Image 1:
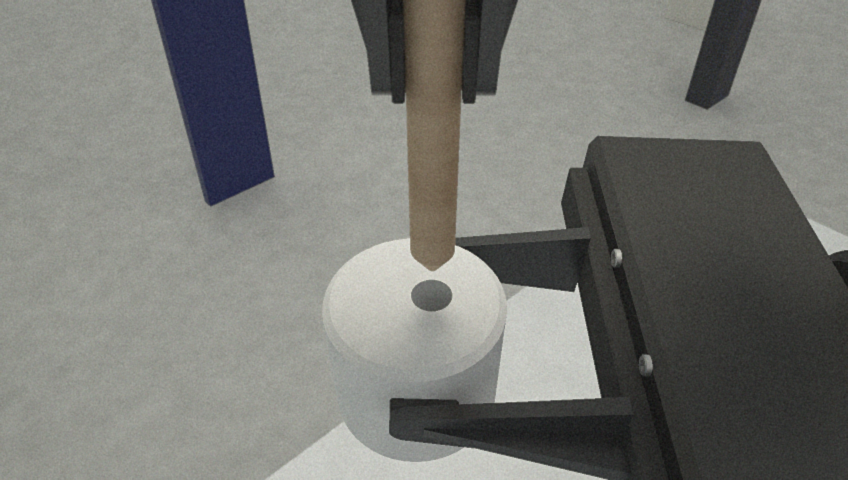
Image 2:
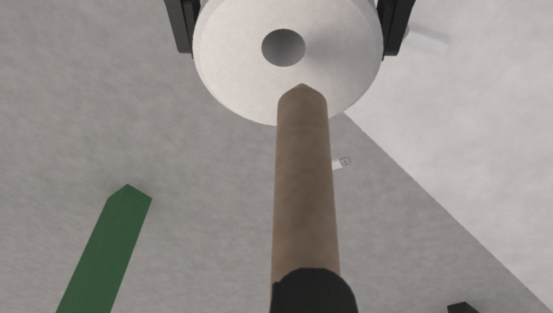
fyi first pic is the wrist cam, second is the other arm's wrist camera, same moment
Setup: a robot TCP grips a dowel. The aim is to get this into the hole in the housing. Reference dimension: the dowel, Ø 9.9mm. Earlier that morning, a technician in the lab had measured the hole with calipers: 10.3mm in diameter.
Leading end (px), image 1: (432, 267)
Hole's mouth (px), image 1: (431, 295)
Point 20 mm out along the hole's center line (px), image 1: (432, 237)
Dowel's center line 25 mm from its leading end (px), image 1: (433, 182)
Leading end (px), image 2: (301, 87)
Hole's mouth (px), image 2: (283, 48)
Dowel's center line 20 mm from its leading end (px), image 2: (303, 159)
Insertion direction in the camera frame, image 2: [0.03, -0.74, 0.67]
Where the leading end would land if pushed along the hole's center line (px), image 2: (301, 48)
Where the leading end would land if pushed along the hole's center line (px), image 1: (432, 308)
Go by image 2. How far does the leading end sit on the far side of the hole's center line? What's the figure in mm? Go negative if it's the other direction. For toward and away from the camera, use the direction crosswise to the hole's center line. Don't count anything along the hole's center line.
-0.1
